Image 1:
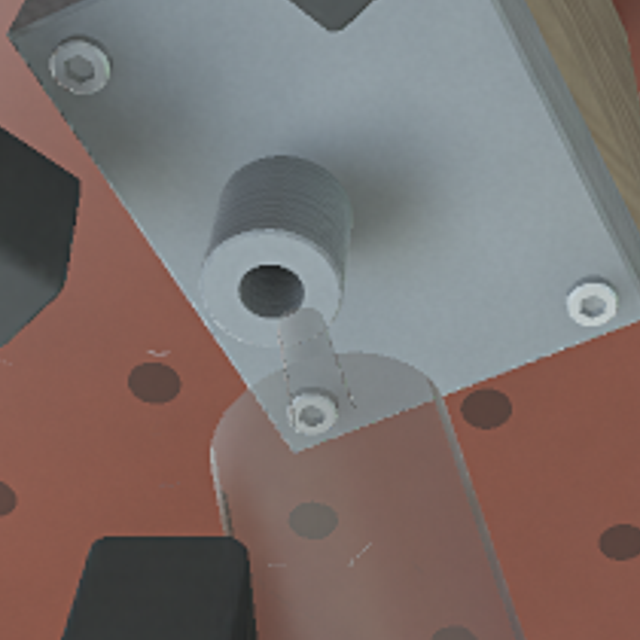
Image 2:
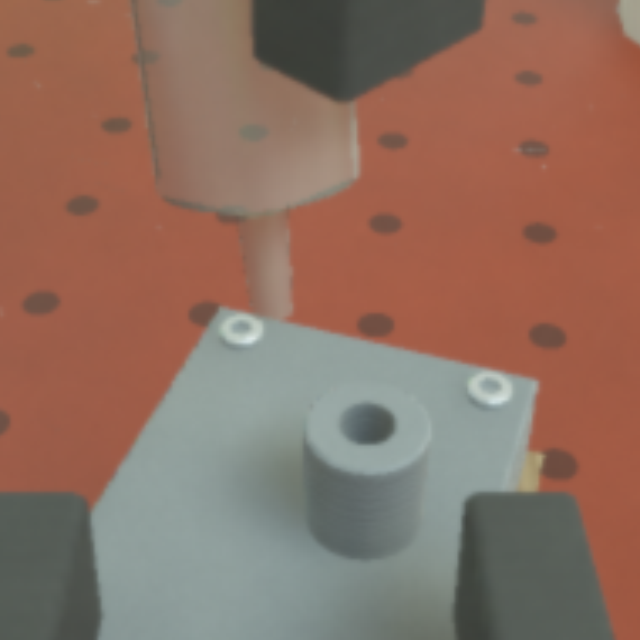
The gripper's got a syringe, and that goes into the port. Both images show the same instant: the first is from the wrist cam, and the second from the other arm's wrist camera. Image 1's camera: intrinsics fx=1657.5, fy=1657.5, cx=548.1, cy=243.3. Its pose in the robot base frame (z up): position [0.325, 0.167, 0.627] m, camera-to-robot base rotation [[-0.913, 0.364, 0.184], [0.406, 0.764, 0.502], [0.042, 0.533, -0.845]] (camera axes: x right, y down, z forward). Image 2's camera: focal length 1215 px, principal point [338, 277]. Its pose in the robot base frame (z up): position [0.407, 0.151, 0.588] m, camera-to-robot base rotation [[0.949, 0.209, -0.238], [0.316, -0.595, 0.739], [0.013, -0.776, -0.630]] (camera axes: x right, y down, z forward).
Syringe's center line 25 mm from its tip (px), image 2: [246, 61]
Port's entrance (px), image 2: [367, 423]

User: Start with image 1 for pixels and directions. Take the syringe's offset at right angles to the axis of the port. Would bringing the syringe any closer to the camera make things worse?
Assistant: Yes
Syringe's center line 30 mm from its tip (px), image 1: [372, 597]
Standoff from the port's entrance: 0.019 m
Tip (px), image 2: [272, 312]
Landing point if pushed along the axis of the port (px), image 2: [275, 444]
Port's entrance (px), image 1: [271, 292]
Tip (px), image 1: [300, 324]
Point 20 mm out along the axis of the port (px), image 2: [372, 283]
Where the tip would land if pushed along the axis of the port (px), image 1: [317, 211]
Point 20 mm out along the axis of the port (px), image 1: [249, 418]

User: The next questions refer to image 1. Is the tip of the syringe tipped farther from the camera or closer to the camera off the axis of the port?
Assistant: Closer

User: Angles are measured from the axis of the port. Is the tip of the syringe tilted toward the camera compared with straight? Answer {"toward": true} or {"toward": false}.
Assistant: {"toward": true}

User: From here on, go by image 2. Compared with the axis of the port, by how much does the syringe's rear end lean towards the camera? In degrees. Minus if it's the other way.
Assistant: -16

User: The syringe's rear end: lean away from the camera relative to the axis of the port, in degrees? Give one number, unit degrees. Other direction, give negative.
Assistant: 16
